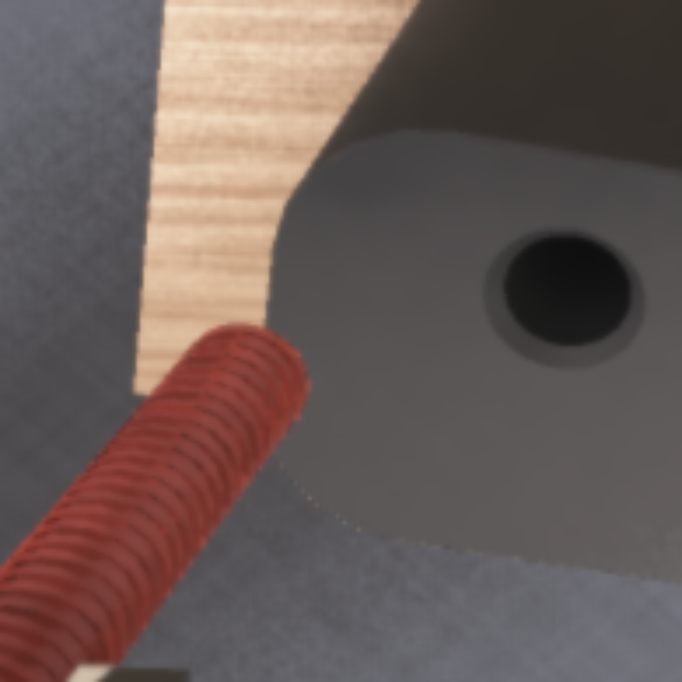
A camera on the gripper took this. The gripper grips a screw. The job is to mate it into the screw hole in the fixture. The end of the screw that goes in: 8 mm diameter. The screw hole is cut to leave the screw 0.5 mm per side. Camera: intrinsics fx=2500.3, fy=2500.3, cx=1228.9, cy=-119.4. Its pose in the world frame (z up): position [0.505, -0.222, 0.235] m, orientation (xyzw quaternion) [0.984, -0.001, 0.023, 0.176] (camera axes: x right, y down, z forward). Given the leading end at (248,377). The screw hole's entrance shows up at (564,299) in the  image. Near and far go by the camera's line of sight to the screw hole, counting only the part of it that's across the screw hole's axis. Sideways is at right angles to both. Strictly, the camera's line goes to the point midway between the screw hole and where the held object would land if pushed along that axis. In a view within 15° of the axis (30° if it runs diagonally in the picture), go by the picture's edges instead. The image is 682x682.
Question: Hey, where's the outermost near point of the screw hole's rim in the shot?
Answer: (590,249)
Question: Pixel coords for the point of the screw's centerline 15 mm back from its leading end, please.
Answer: (143,510)
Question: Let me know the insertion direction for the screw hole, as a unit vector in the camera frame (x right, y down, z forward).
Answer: [-0.05, -0.35, 0.94]
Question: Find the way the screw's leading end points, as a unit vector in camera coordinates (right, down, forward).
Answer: [0.02, -0.31, 0.95]
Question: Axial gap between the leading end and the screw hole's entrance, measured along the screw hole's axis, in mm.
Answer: 22.0 mm
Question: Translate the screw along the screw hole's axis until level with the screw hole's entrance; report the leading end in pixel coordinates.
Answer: (349,209)
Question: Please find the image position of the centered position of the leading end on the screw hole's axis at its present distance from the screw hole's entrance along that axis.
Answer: (493,475)
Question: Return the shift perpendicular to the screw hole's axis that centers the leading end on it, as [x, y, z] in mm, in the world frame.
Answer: [14.3, -7.4, 0.0]
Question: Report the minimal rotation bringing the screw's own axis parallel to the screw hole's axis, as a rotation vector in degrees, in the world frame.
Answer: [2, 4, 0]
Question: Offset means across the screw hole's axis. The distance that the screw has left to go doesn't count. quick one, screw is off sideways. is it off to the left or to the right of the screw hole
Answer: to the left
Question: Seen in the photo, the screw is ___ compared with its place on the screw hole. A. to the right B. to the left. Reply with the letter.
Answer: B
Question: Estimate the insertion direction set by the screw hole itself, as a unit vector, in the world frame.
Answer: [0.00, 0.00, -1.00]
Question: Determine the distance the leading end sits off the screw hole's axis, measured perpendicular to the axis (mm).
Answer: 16.1
